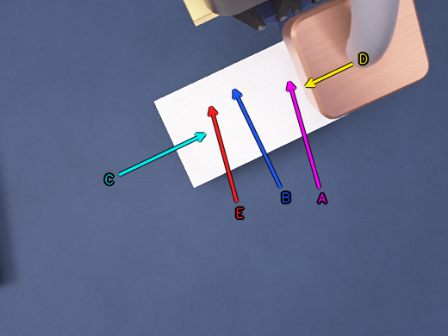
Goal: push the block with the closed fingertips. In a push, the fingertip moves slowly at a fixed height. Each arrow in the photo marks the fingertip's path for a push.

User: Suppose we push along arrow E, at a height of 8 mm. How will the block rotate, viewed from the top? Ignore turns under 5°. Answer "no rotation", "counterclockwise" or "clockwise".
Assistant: clockwise
